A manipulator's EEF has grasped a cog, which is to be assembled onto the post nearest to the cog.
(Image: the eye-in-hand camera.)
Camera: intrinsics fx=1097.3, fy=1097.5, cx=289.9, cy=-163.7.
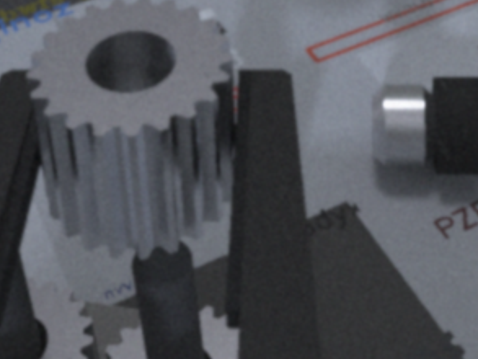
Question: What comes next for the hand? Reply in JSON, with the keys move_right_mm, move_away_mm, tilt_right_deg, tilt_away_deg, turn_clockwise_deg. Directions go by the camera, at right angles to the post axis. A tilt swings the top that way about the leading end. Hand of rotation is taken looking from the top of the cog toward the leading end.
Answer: {"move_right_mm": 1.1, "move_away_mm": 0.1, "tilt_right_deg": -2, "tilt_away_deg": 2, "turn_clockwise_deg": 0}
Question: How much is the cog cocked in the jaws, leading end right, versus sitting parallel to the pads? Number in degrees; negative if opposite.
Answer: 0
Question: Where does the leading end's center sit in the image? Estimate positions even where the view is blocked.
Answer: (142, 180)
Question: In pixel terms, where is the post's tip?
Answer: (162, 261)
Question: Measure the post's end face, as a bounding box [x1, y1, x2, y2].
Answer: [131, 237, 192, 287]
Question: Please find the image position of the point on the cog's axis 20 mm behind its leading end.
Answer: (132, 73)
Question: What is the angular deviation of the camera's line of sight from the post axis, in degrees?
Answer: 41 degrees
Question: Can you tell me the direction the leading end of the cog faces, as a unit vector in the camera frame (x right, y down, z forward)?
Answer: [0.00, 0.86, 0.51]
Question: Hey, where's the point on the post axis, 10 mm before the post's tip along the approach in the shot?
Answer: (155, 214)
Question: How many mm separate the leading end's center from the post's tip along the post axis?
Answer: 17.2 mm
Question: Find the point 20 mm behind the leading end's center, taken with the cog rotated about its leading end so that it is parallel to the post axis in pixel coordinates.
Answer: (126, 70)
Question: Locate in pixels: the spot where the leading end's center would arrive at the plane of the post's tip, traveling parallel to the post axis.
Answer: (154, 263)
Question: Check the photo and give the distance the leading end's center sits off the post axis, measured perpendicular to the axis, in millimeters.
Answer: 1.1 mm
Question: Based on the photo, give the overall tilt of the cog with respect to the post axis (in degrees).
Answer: 3 degrees
